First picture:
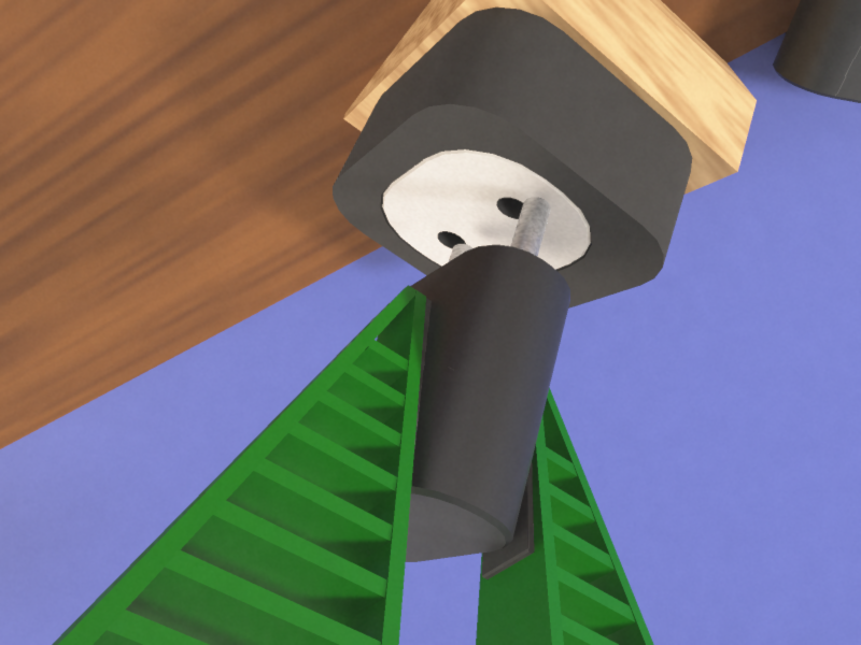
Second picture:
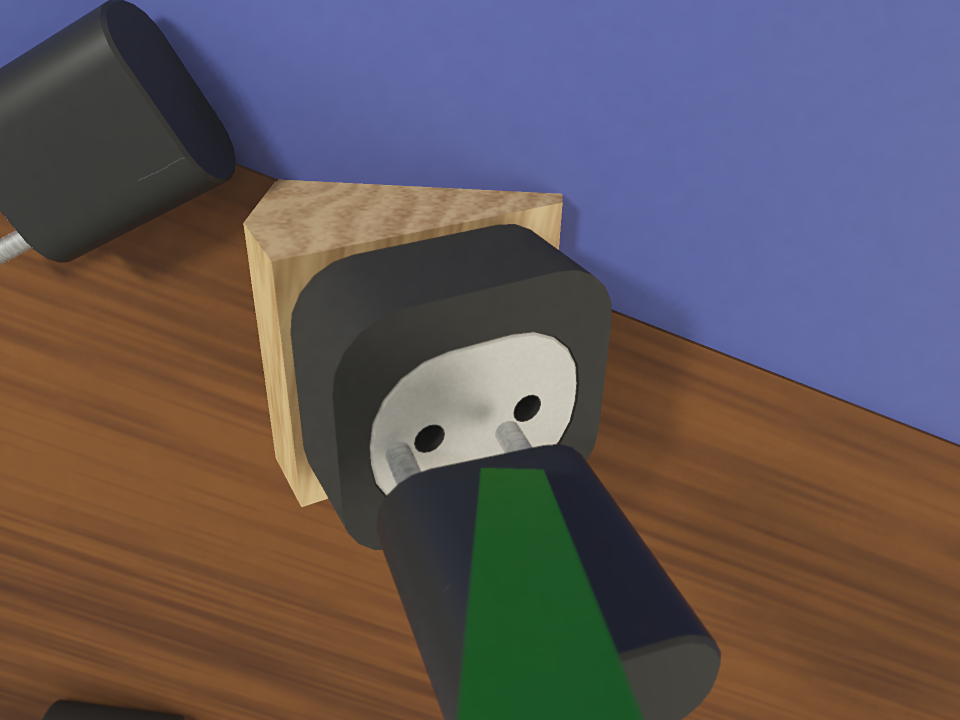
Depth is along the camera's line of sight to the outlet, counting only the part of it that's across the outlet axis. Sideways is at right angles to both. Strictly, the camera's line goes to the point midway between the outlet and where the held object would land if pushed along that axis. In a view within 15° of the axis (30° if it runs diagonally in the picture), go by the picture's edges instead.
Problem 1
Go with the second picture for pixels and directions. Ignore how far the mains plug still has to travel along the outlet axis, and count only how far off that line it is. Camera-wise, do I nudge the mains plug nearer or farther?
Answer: farther

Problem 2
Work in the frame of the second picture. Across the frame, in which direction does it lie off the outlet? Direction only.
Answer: left

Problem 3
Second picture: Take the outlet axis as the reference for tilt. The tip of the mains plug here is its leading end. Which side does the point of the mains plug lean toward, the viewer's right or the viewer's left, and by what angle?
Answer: The viewer's right, 7°
